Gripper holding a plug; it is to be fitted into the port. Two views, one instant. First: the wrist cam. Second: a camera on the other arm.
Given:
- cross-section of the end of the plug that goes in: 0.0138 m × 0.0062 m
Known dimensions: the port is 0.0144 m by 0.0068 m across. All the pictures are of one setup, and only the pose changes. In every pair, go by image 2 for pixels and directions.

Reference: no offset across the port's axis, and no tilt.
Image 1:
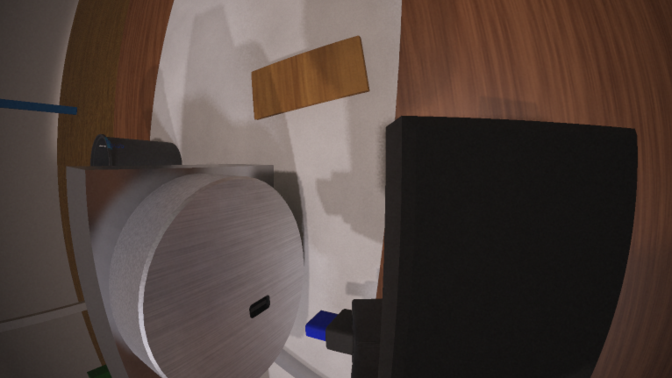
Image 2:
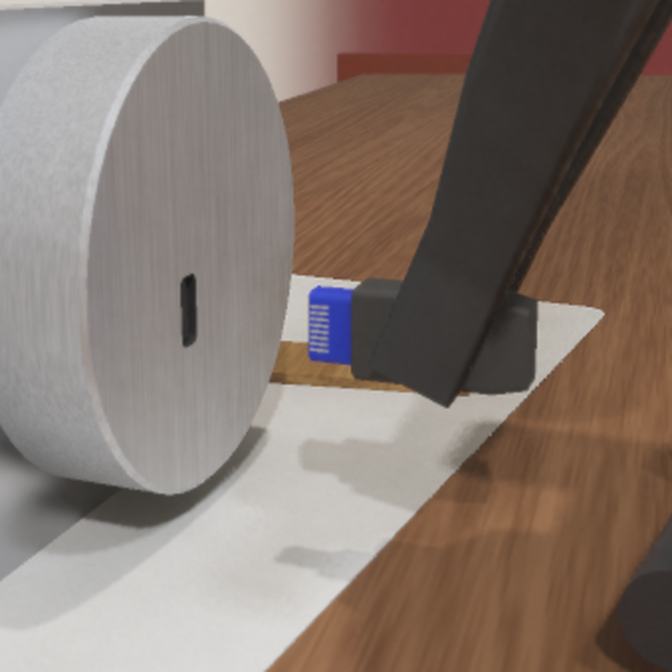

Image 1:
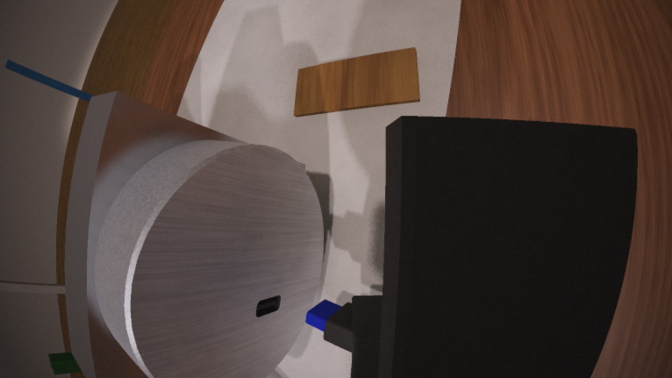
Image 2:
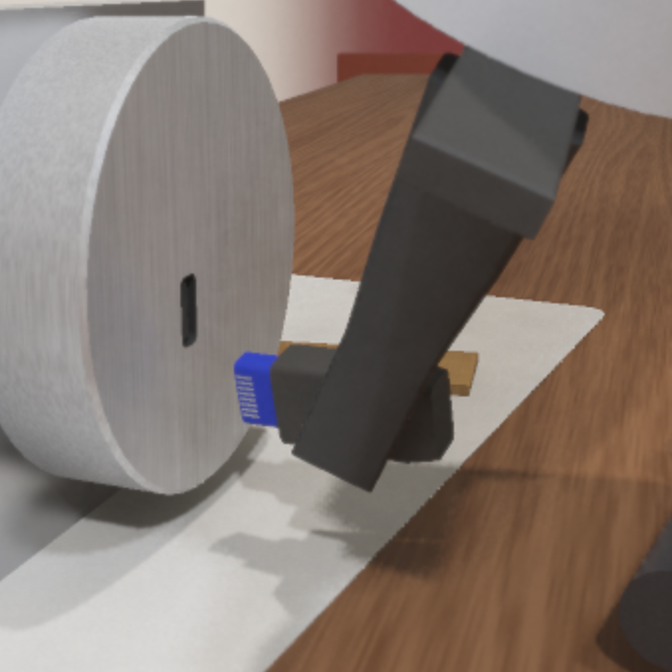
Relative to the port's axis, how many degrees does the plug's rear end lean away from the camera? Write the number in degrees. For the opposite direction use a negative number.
-6
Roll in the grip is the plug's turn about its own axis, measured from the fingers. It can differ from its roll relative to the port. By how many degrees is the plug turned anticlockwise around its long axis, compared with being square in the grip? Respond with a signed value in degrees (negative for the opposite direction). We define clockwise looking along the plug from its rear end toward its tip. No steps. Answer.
0
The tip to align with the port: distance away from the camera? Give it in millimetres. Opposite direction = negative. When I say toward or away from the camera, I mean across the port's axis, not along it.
-3.6
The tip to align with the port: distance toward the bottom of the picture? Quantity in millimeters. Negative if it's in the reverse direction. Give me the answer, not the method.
-13.6
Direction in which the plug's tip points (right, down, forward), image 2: [-0.87, -0.07, 0.49]

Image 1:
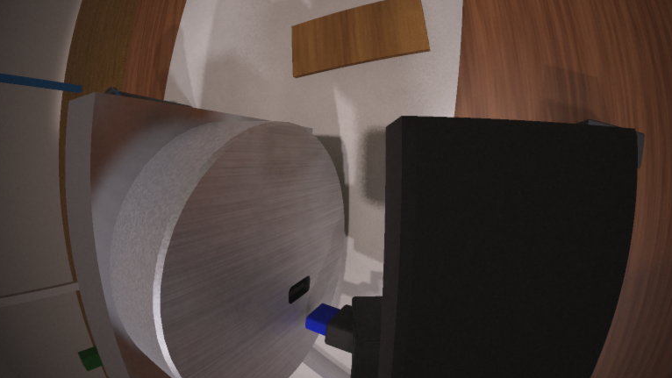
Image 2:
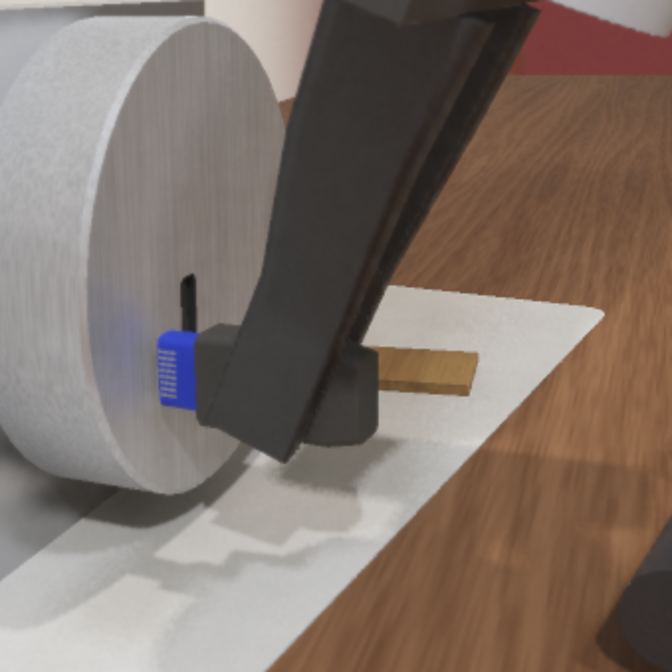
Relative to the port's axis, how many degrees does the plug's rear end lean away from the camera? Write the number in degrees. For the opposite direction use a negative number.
-4
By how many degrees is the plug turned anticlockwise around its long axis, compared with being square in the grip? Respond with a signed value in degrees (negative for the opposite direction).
0
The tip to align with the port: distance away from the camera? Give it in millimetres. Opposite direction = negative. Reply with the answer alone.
11.1
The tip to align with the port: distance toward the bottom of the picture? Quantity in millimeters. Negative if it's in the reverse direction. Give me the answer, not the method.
-11.3
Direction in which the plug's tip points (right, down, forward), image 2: [-0.88, -0.08, 0.46]

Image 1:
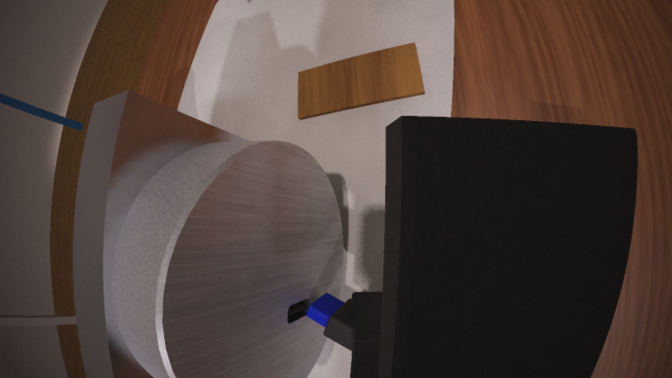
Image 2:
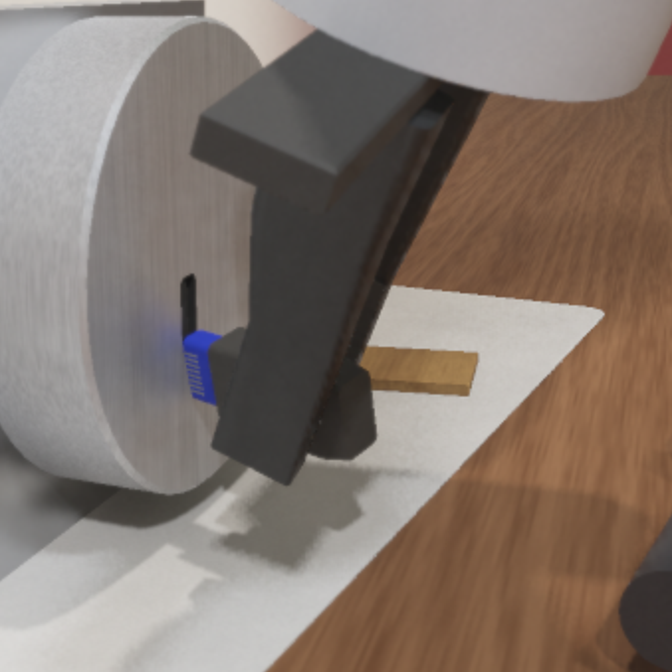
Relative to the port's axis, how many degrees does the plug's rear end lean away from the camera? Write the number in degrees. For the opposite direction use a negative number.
-19
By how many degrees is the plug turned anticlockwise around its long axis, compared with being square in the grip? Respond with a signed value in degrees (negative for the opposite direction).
-1
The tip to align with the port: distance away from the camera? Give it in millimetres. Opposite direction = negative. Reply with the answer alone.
-3.8
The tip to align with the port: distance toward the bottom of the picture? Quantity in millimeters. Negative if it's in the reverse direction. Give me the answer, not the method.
-10.3
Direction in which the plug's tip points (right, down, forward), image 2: [-0.72, -0.17, 0.67]

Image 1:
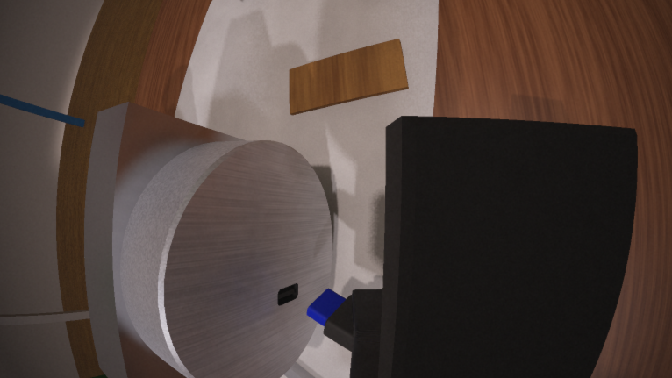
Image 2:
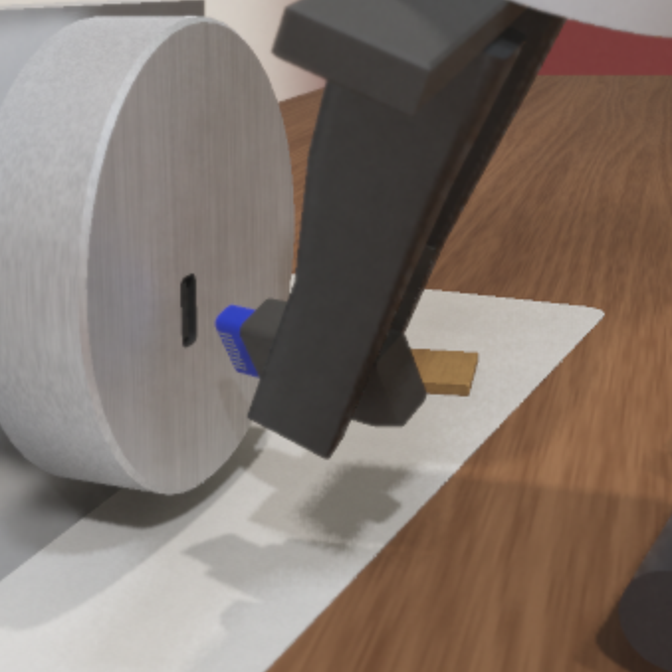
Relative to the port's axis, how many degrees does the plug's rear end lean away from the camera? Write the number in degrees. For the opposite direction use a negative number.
-21
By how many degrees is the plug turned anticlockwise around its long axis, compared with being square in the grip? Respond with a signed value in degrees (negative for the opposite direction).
16
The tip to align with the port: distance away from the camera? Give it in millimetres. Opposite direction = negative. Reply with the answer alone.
0.2
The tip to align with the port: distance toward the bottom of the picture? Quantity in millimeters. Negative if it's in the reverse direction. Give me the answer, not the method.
-4.5
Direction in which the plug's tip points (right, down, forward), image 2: [-0.71, -0.13, 0.70]

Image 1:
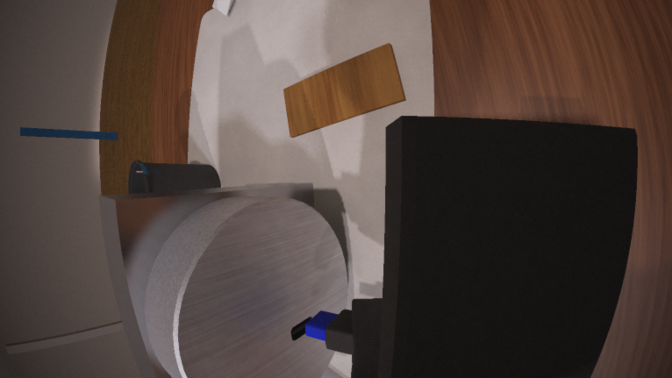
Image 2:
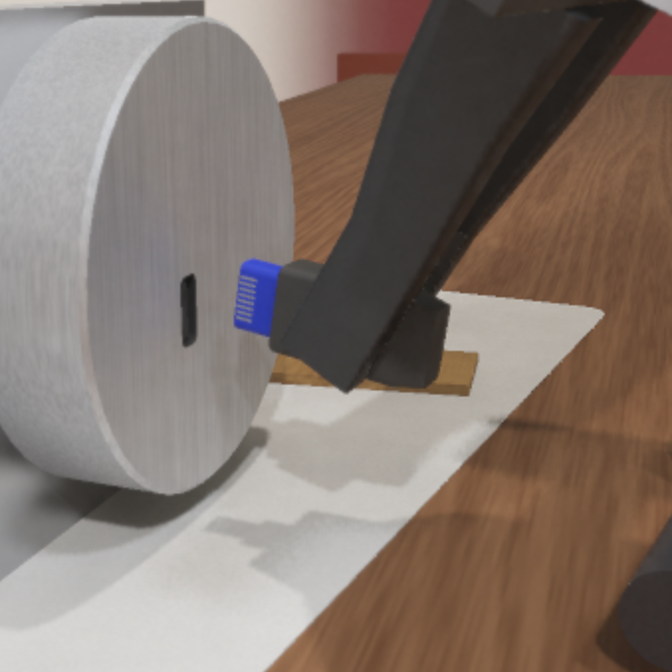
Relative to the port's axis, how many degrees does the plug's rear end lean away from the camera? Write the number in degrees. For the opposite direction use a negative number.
-1
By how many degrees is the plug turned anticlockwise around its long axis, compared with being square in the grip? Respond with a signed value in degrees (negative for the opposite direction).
-2
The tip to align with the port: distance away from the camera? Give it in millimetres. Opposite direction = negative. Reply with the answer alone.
-5.8
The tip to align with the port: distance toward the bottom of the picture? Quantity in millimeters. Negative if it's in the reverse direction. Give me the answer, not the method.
4.5
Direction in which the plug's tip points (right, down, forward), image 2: [-0.88, -0.23, 0.42]
